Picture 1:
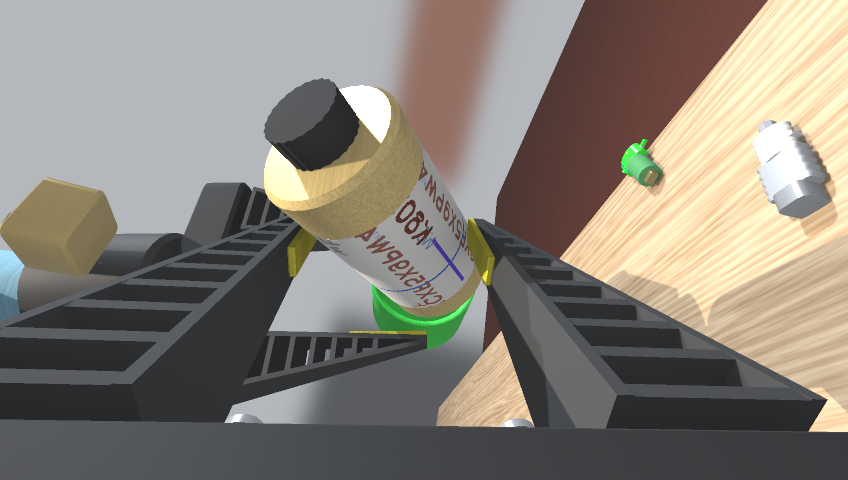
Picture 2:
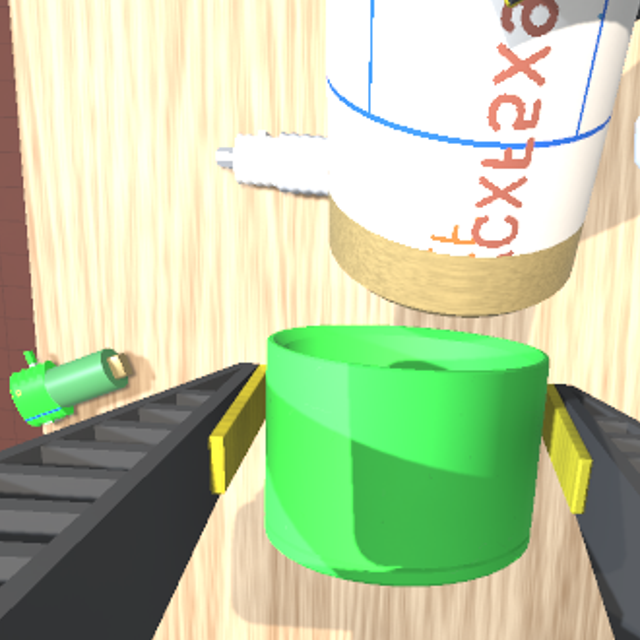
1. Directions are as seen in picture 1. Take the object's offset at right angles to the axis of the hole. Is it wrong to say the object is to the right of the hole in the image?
No
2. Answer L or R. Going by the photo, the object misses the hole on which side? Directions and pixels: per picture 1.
R
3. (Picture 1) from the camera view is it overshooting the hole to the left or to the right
to the right
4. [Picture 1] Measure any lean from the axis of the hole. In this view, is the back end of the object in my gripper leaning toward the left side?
Yes
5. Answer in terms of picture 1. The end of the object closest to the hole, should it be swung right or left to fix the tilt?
It should be swung left.
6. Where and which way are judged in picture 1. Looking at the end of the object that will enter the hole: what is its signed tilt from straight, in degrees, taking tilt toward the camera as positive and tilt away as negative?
-7°
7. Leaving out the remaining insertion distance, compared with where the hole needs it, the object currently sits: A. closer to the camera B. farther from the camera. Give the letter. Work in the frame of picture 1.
A
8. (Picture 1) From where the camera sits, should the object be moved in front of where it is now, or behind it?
behind
